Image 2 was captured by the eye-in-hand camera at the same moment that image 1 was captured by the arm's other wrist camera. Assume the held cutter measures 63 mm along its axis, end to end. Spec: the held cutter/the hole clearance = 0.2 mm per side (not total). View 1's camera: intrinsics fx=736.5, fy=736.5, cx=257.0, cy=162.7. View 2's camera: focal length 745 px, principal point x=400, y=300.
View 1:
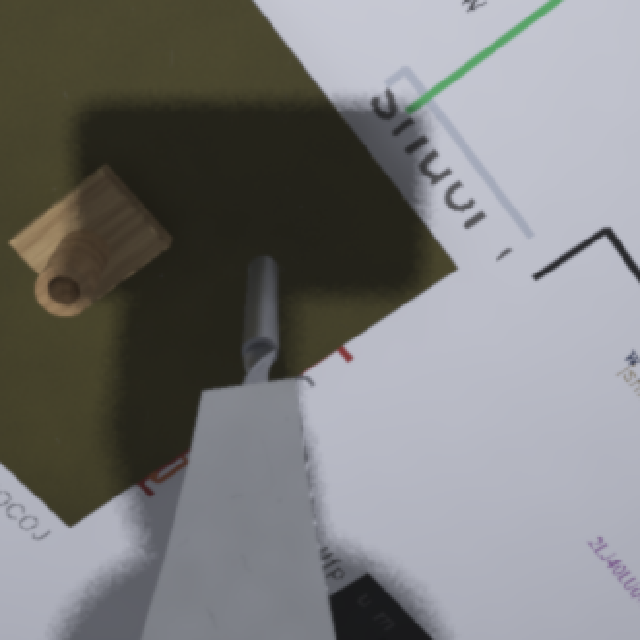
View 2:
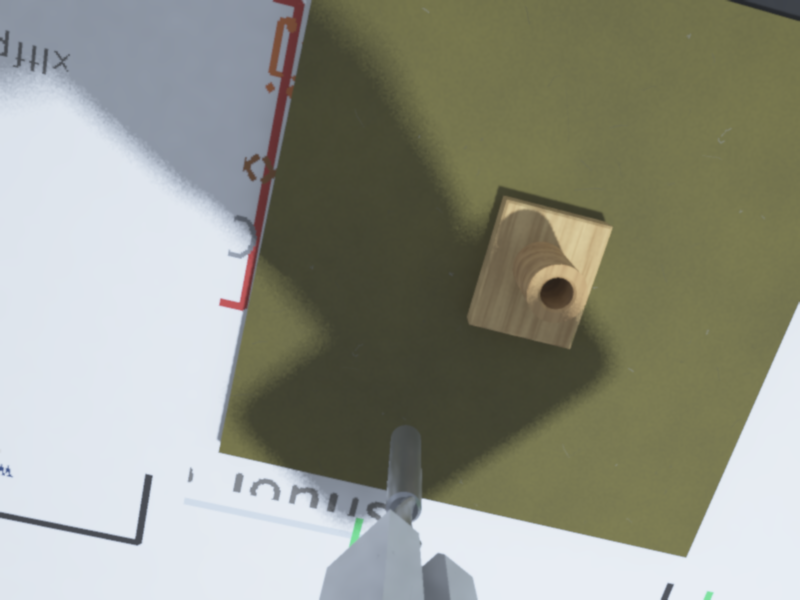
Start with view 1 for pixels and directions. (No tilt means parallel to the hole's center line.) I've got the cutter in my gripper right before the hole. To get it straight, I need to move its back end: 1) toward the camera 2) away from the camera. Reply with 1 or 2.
1

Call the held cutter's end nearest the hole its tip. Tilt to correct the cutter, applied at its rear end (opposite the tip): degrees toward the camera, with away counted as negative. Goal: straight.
4°

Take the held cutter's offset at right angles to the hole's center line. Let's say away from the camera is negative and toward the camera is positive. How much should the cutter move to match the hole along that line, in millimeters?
-17 mm

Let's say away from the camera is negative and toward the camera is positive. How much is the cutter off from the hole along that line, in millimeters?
+17 mm

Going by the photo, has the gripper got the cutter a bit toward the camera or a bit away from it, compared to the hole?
A bit toward the camera, 17 mm.

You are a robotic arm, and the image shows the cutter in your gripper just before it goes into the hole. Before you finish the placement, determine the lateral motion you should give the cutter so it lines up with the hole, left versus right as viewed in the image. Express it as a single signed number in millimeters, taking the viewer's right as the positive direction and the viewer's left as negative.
-37 mm

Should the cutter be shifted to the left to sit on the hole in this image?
Yes

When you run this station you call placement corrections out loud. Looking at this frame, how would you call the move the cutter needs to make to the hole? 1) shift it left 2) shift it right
1
